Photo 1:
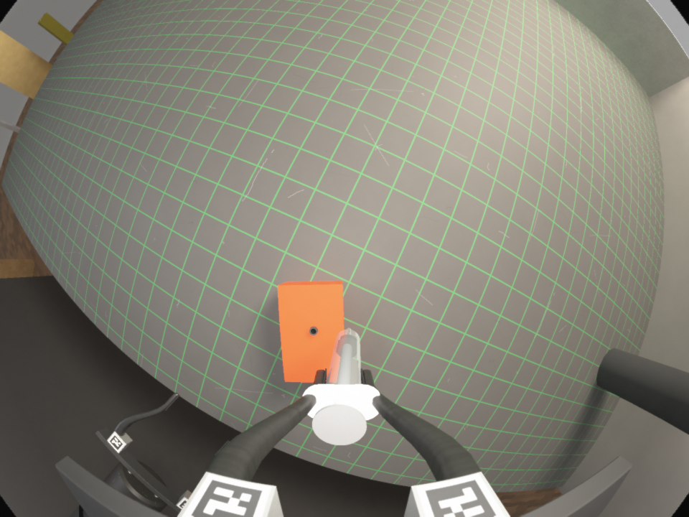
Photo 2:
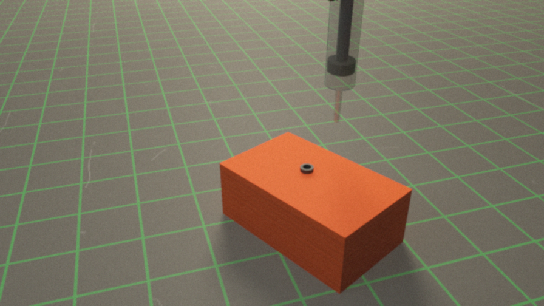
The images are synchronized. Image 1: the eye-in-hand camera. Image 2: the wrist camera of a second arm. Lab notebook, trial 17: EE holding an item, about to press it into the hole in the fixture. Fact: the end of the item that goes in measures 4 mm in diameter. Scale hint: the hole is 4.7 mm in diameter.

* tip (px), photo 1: [348, 329]
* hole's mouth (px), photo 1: [313, 331]
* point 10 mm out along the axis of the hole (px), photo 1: [311, 334]
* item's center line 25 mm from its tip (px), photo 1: [347, 341]
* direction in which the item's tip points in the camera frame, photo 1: [0.05, -0.06, 1.00]
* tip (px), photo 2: [336, 121]
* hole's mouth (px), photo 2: [306, 166]
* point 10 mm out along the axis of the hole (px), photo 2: [307, 150]
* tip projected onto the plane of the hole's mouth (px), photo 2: [334, 145]
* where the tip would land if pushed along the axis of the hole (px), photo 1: [348, 324]

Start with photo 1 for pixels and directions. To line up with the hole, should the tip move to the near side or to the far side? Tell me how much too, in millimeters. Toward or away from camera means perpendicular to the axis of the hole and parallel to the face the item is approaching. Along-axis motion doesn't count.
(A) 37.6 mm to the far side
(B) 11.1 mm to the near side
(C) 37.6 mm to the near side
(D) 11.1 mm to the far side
D

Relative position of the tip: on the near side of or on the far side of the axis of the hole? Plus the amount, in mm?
11.1 mm to the near side

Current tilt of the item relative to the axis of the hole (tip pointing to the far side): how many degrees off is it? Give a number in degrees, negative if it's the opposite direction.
-4

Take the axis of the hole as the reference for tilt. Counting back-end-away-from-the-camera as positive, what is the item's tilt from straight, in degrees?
4 degrees

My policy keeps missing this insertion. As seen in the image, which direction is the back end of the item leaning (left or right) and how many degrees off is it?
Left, 2 degrees

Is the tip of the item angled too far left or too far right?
Too far right
